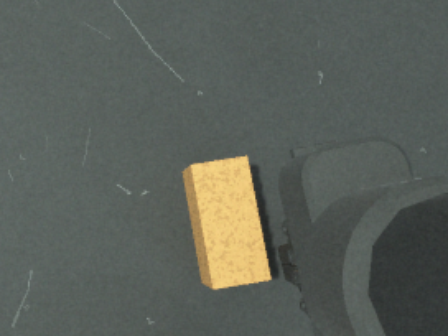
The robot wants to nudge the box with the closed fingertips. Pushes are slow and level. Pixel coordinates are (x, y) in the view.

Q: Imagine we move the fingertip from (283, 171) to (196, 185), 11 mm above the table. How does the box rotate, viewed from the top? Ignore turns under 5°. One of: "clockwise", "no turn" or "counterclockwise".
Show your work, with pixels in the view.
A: In the view, it goes mostly left.
The center of mass is at (223, 222).
The push's line passes above the center of mass.
Pushing left, above the center of mass, turns it counterclockwise.
Answer: counterclockwise
